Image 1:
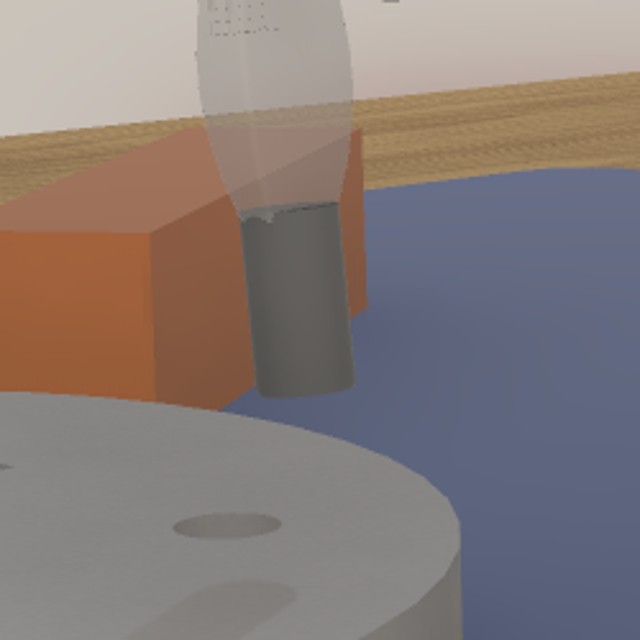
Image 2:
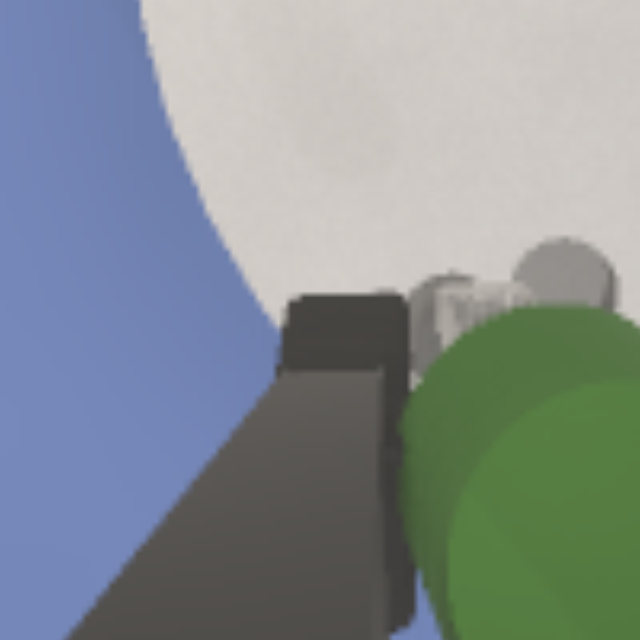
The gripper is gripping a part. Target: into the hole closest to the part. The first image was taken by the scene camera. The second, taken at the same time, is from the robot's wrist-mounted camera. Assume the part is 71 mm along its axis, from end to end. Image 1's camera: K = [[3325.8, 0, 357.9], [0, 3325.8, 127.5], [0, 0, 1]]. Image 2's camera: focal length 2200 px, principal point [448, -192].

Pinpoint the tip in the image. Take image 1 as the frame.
[306, 390]
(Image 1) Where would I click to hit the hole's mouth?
[227, 525]
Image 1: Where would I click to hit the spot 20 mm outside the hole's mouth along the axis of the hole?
[218, 279]
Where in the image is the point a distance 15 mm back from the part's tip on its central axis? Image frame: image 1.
[287, 198]
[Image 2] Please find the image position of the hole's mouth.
[564, 293]
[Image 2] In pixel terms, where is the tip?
[450, 326]
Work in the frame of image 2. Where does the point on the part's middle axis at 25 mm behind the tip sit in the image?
[492, 383]
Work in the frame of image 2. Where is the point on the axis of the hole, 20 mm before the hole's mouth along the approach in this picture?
[581, 330]
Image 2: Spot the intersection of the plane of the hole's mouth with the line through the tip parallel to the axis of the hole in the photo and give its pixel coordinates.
[448, 303]
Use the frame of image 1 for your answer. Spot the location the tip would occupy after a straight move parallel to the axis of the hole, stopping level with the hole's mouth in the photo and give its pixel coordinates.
[311, 542]
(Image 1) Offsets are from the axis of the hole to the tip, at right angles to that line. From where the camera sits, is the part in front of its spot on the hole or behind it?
in front
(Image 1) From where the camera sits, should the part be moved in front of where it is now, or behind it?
behind
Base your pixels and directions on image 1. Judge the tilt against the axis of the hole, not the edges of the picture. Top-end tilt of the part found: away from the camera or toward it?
The top end is tilted 4° away from the camera.
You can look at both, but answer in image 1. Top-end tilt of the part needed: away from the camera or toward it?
The top end needs tilting 4° toward the camera.
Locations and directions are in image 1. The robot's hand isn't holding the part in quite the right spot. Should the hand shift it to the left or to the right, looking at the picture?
It should shift it to the left.
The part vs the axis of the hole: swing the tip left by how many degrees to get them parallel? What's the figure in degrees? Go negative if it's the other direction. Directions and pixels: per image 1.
4
